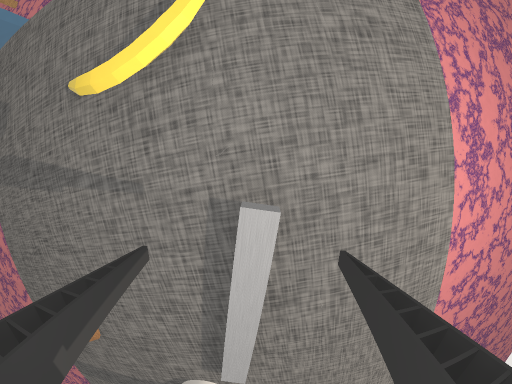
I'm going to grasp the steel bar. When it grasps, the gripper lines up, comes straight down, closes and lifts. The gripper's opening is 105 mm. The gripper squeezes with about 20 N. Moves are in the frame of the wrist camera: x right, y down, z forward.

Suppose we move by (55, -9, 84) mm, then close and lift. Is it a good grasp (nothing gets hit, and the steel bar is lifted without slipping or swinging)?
No.

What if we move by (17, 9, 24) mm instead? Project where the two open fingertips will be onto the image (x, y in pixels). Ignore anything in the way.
(189, 259) and (349, 259)

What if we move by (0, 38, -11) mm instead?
(148, 320) and (338, 327)

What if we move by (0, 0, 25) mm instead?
(164, 243) and (325, 247)
